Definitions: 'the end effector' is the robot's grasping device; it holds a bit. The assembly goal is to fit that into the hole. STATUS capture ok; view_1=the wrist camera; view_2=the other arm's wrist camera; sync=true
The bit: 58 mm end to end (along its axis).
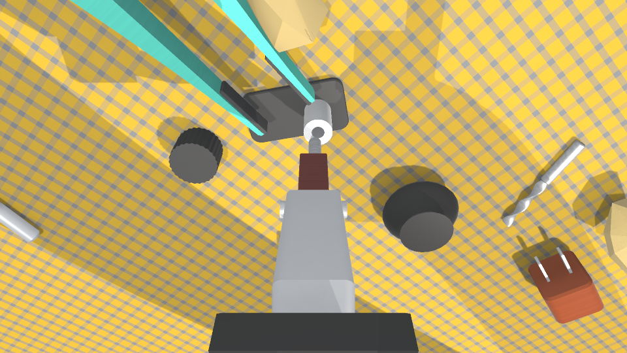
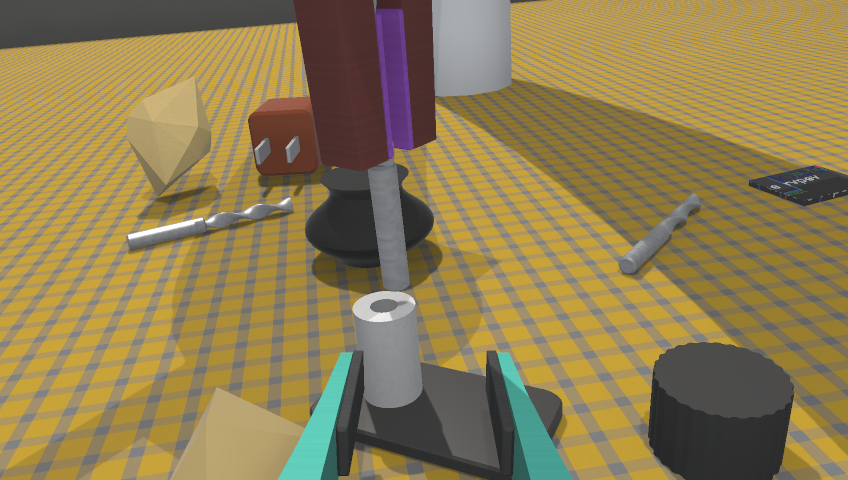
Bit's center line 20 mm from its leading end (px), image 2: [385, 194]
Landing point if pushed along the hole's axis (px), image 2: [398, 301]
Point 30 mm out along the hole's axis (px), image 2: [368, 162]
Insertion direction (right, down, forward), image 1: [0.00, -0.57, 0.82]
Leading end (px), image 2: [396, 286]
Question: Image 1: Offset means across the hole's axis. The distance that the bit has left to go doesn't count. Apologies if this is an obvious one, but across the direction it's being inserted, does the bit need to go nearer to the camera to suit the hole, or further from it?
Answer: nearer
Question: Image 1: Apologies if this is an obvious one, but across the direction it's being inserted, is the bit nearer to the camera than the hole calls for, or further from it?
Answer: further
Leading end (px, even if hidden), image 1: [314, 142]
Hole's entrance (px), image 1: [318, 132]
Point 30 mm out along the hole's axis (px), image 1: [318, 171]
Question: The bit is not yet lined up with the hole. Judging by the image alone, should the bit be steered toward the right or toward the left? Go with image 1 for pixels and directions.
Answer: Toward the right
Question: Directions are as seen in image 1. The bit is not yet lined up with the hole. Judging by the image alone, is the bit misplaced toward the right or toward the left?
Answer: Toward the left
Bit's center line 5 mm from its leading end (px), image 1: [314, 147]
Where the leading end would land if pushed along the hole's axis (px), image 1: [314, 138]
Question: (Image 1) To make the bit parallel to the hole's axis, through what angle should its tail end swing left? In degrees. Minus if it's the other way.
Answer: 0.1
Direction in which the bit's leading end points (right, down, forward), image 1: [0.00, -0.54, 0.84]
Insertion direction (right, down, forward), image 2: [0.07, 0.91, 0.40]
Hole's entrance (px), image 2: [383, 305]
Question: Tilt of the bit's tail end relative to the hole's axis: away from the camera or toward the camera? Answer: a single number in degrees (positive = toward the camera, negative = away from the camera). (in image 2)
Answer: 1.4
